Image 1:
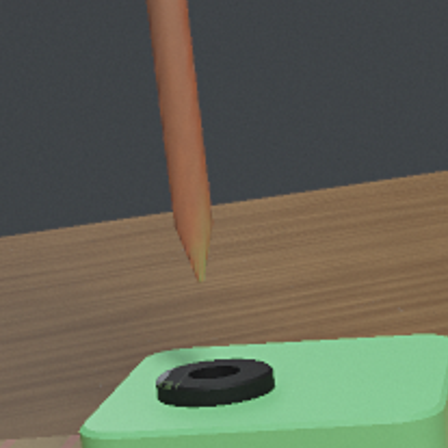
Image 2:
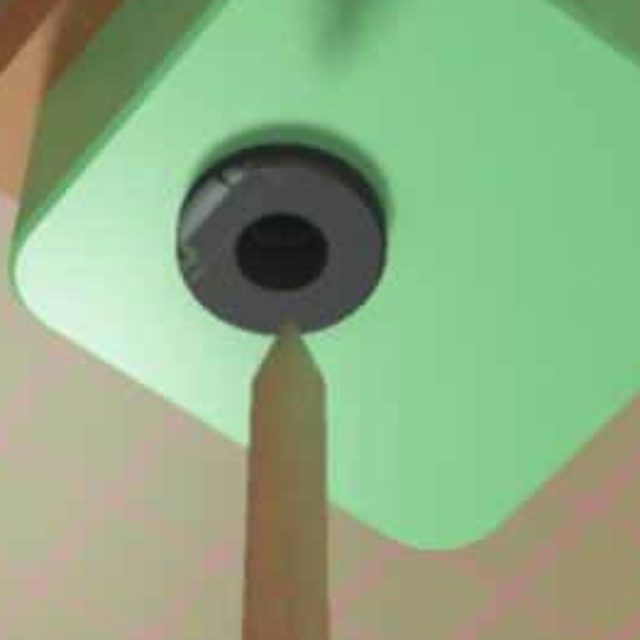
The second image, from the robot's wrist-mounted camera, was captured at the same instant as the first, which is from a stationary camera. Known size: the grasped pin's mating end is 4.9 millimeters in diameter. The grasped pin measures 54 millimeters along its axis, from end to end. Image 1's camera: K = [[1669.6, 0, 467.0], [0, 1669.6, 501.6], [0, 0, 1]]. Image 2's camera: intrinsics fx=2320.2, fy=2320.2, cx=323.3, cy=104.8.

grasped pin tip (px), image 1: (200, 281)
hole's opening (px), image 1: (214, 372)
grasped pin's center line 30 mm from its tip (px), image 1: (171, 39)
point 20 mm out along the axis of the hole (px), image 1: (195, 217)
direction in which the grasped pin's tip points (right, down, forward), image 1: [0.07, 0.95, 0.32]
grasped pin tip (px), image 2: (289, 323)
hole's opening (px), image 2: (281, 252)
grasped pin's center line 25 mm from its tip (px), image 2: (286, 574)
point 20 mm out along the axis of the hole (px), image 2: (278, 424)
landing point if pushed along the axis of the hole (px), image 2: (290, 229)
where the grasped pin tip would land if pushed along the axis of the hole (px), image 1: (211, 369)

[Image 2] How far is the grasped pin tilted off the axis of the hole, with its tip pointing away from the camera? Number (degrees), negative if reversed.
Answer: 0

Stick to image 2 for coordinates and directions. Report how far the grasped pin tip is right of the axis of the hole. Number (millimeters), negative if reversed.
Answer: 0.6

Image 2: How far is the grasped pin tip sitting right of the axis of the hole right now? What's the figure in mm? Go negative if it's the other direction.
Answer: 0.6

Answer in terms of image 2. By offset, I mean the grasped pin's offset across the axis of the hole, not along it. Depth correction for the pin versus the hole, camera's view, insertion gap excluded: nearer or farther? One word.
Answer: farther
